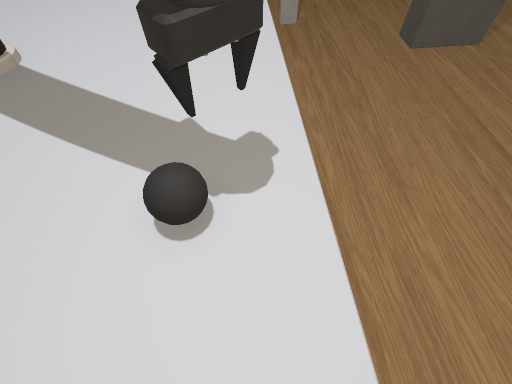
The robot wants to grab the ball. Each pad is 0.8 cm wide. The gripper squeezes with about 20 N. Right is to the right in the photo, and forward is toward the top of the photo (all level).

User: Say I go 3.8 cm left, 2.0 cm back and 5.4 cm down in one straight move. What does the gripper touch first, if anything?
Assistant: Nothing
